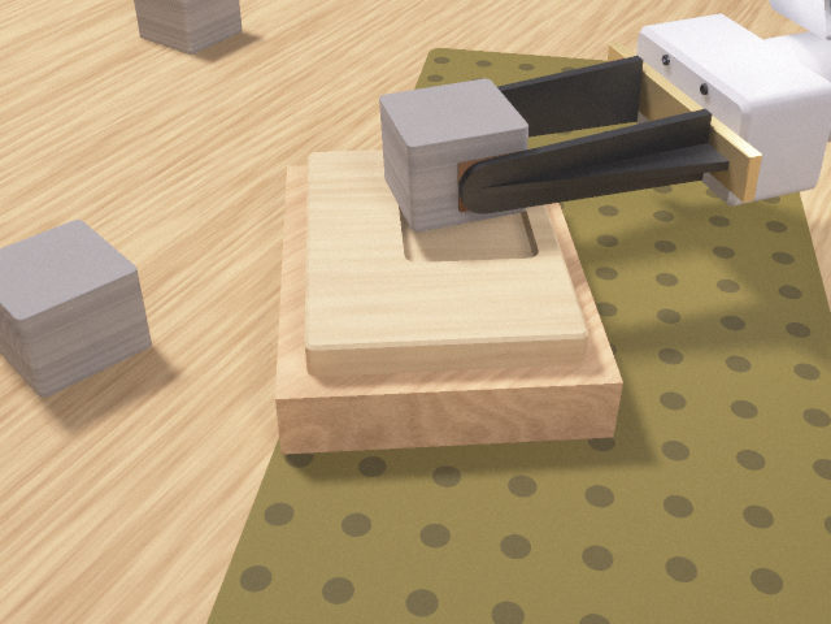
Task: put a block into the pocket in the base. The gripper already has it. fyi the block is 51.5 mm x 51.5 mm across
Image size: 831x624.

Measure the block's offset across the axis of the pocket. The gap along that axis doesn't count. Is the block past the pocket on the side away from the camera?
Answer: Yes
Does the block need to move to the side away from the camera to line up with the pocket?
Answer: No
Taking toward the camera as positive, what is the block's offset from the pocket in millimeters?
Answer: -20.5 mm
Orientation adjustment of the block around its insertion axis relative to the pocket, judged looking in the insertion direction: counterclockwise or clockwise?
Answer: clockwise
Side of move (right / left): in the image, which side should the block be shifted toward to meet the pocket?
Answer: Right
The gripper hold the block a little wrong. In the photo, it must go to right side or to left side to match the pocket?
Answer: Right side
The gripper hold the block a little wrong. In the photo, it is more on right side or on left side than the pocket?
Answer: Left side
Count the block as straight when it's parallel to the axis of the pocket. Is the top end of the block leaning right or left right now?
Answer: Left
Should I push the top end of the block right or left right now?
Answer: Right
